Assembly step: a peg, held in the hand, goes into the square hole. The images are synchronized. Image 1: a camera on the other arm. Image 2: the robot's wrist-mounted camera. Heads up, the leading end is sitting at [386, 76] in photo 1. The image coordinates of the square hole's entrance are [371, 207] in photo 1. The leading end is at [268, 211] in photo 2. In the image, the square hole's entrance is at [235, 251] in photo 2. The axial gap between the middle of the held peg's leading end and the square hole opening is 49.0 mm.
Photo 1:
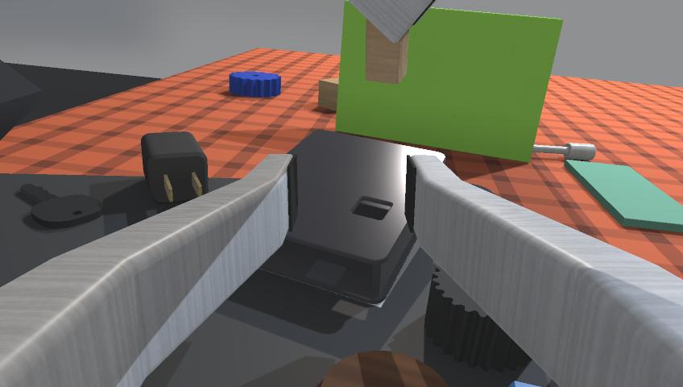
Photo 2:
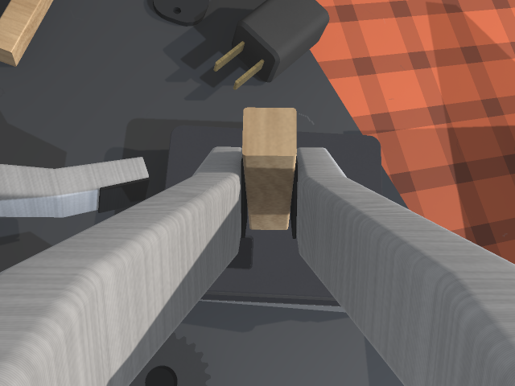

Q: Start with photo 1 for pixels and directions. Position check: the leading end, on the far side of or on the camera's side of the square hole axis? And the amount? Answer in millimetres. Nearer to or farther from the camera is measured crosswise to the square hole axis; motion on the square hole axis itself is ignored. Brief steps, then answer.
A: Photo 1: leading end at [386, 76], square hole at [371, 207]
Photo 2: leading end at [268, 211], square hole at [235, 251]
Let g be the gap along the axis, d the offset away from photo 1's camera, and s the offset to the right in photo 1
s ≈ 3.0 mm
In photo 1 it looks 46.6 mm out along the axis: 0.84 g + 0.55 d - 0.01 s = 46.6
In photo 2 it looks 10.6 mm across the axis (right is positive): 0.96 d + 0.27 s = 10.6
Solving: g = 48.8 mm, d = 10.2 mm
Answer: Far side, 10.2 mm
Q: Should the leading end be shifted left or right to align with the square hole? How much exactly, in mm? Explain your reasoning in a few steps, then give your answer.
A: Leading end at [386, 76], square hole at [371, 207]
Gap along the axis ≈ 49.0 mm
Pushed straight in, it lands at [379, 194]
Its miss has a component of 7.5 px right
Scale that way ≈ 2.52 px/mm
Offset = 7.5 / 2.52 = 3.0 mm
Answer: Left, 3.0 mm
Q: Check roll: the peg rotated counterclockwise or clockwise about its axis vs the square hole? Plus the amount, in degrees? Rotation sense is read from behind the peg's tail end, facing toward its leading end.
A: Counterclockwise, 2°
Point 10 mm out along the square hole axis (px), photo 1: [372, 185]
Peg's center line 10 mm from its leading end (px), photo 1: [387, 48]
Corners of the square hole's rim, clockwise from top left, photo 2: [219, 235], [252, 236], [250, 268], [217, 266]
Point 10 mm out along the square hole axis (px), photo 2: [235, 244]
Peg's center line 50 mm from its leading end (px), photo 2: [269, 140]
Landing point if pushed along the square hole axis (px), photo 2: [262, 251]
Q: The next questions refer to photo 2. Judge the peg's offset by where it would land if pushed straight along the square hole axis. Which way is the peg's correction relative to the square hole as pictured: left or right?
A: Left
